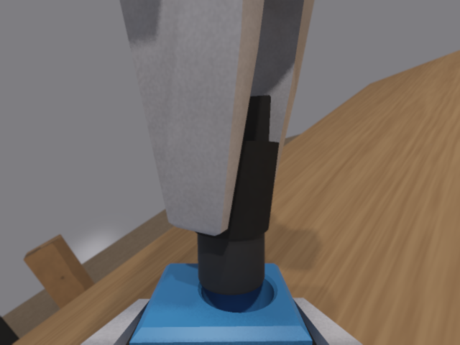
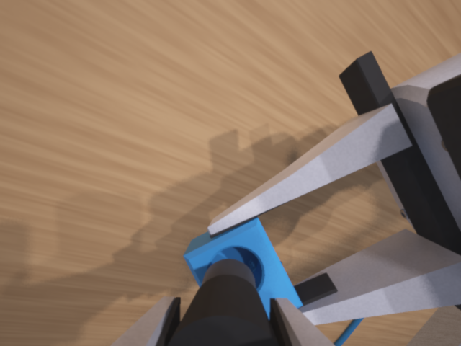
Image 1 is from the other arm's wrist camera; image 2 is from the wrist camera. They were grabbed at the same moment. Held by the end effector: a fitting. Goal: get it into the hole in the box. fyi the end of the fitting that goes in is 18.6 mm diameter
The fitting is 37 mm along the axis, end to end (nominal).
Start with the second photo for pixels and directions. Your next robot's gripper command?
Swing the fitting's back end 2.2° towards the camera, pivoting on its tip. Shift the fitting 2.4 mm right and 2.9 mm towards the camera. Then guide it straight in.
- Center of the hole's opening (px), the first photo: (237,285)
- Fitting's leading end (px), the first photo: (231,277)
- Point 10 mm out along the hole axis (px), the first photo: (238,250)
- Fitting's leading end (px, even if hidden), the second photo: (229,283)
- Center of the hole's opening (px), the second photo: (235,274)
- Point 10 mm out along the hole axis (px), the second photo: (236,288)
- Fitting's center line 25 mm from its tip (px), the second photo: (225,333)
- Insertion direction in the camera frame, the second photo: [0.00, -0.03, 1.00]
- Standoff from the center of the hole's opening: 0.5 mm
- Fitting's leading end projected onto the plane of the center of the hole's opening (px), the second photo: (229,282)
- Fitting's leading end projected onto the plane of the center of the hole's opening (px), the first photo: (231,279)
